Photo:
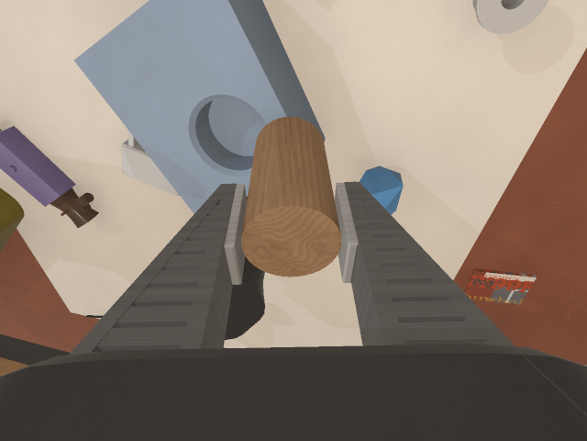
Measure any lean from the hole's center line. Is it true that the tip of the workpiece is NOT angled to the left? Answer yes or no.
no
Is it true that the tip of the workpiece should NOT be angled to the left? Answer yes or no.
yes
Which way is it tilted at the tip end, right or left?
left
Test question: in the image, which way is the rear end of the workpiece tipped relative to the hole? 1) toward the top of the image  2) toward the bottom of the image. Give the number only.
2
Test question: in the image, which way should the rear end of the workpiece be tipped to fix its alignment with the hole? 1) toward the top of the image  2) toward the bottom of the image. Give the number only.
1
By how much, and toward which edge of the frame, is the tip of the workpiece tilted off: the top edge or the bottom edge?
3° toward the top edge
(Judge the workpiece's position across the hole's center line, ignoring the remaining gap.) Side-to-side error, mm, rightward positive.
25.6 mm
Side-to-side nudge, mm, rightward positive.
-25.6 mm
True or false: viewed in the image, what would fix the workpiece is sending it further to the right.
False
